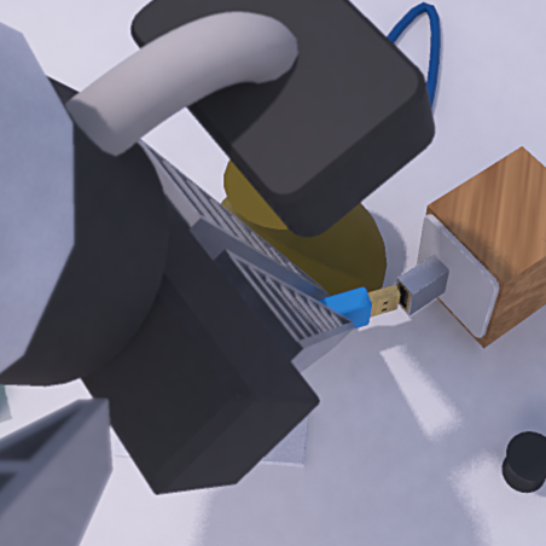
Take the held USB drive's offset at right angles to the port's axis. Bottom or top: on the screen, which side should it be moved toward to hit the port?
bottom
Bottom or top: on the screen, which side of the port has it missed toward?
top
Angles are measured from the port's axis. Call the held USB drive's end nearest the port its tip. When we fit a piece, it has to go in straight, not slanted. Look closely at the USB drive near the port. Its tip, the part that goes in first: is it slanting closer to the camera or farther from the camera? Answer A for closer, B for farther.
A
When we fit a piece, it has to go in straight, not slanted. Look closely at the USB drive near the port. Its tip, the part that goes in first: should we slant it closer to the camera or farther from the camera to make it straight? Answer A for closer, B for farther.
B
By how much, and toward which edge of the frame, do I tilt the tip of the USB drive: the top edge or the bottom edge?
16° toward the top edge
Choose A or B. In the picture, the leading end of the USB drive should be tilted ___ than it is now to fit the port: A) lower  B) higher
B
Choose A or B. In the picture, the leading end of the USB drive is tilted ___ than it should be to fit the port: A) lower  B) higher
A
